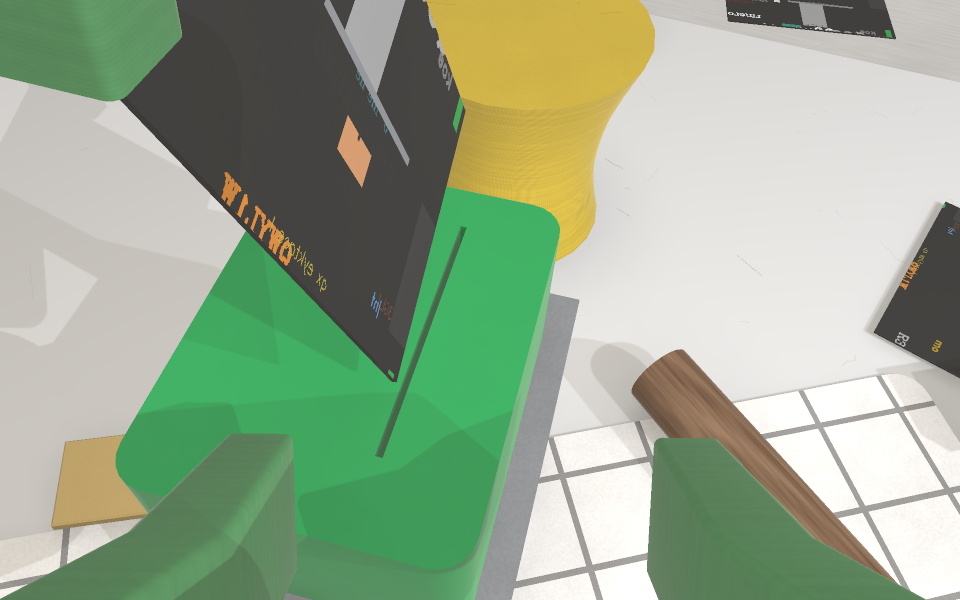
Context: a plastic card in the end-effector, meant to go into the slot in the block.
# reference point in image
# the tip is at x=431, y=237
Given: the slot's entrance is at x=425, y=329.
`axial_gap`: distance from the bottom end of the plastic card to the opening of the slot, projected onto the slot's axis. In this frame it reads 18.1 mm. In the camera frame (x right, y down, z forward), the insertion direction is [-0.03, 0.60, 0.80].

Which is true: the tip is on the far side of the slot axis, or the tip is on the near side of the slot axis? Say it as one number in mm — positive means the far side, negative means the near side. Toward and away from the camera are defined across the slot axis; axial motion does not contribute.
7
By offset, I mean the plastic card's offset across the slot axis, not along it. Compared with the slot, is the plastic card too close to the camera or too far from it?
Too far
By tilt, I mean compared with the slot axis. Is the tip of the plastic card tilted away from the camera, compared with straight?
Yes
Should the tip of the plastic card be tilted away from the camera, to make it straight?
No
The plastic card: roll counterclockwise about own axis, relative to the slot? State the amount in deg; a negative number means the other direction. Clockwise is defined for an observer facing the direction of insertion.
1.5
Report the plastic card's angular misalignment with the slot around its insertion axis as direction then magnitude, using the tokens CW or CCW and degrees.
CCW 1.5
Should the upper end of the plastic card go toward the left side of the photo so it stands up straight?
No
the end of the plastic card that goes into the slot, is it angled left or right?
right
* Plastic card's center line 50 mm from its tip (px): x=323, y=38
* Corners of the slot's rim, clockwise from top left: x=459, y=229, x=465, y=230, x=384, y=452, x=376, y=451
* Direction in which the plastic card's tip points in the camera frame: [0.20, 0.41, 0.89]
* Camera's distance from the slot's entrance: 15.0 cm
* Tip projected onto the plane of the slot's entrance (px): x=432, y=299
